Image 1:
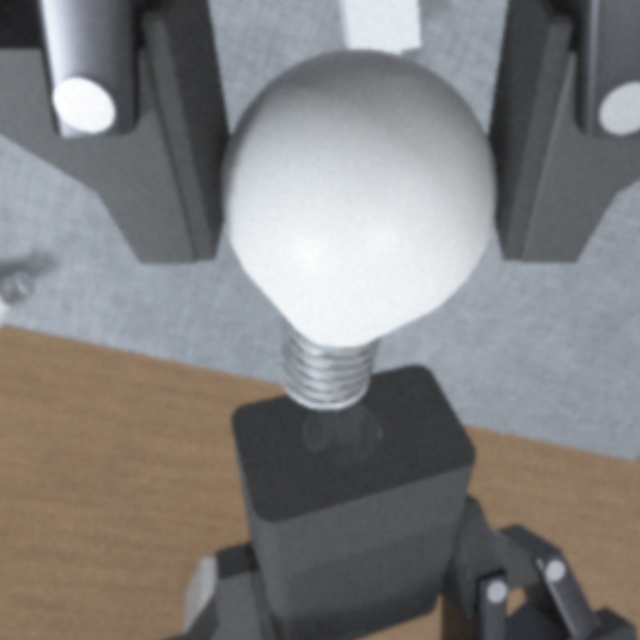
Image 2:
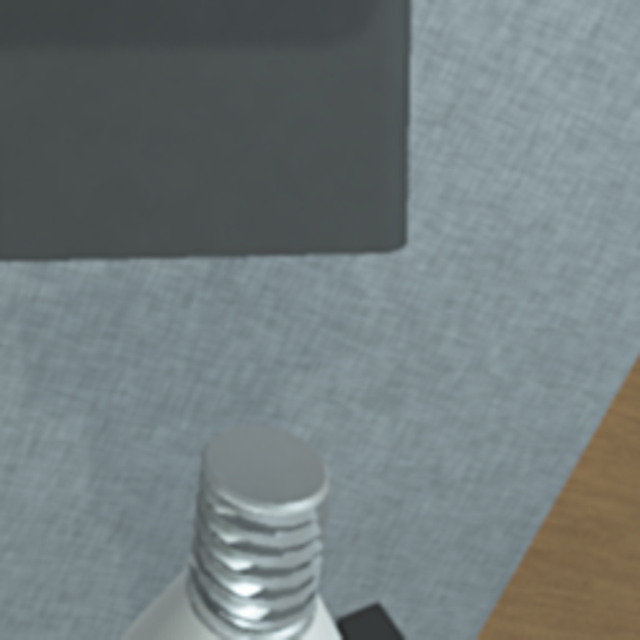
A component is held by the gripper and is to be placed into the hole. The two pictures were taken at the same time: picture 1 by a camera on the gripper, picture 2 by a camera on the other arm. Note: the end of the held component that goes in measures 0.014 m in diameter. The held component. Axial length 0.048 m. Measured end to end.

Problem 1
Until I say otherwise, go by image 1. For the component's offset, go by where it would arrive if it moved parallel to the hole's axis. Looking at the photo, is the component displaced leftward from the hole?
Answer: Yes

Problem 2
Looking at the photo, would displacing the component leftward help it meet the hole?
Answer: No

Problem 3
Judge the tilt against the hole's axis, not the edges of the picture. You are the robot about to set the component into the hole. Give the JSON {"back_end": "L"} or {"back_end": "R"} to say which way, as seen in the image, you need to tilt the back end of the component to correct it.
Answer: {"back_end": "L"}

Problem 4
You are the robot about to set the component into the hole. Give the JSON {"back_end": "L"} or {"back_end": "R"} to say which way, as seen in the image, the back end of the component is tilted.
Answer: {"back_end": "R"}

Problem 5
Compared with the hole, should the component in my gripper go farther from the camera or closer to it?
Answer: It should go farther from the camera.

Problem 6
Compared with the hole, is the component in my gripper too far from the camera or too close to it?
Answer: It's too close to the camera.

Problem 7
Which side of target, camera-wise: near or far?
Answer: Near.
